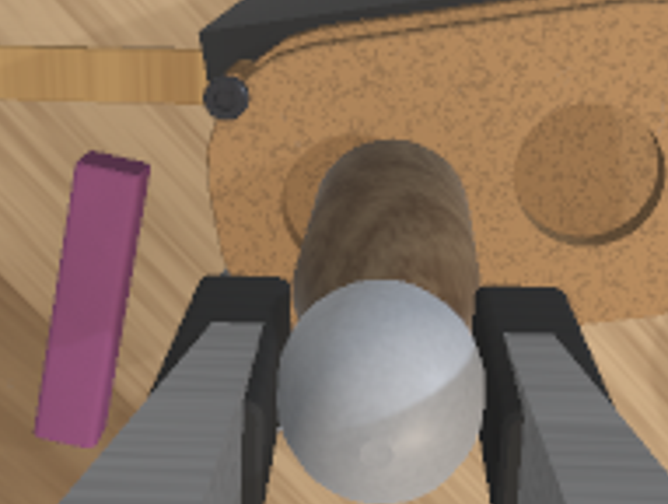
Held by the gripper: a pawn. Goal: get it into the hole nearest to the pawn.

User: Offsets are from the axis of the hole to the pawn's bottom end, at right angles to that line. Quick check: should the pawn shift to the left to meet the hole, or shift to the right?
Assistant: It should shift to the left.
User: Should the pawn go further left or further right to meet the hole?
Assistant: left
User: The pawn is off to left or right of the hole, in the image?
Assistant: Right
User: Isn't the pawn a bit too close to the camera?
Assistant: Yes
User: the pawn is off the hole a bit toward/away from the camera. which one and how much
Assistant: toward, 2 mm
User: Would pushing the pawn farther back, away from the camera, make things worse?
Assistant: No
